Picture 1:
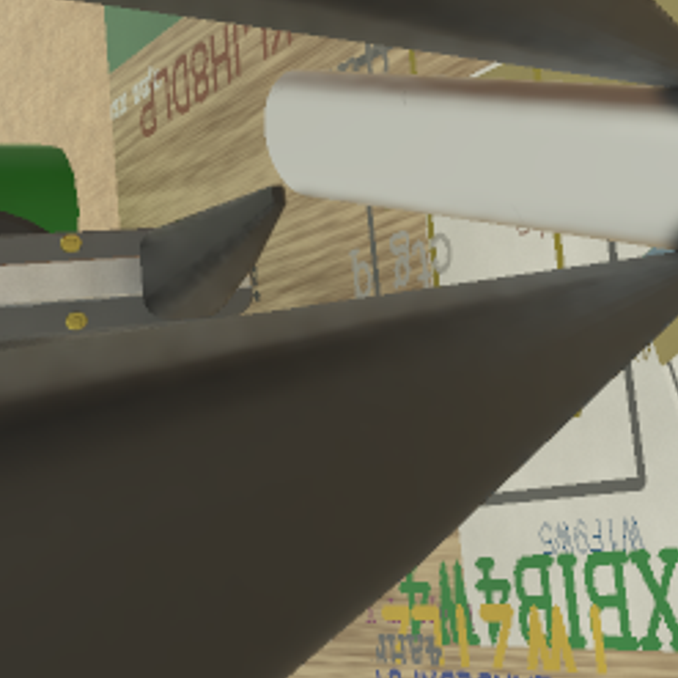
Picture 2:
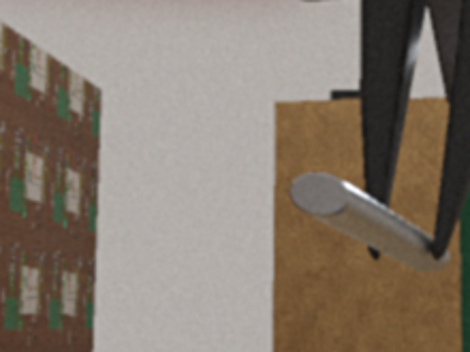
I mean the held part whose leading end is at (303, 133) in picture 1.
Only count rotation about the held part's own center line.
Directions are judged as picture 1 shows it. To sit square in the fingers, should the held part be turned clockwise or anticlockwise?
clockwise

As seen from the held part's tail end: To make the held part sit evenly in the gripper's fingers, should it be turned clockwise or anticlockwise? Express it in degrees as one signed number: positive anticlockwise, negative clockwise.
-15.2

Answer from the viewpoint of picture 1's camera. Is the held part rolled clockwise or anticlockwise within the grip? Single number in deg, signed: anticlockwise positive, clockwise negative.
15.2

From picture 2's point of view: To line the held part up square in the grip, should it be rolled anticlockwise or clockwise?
anticlockwise
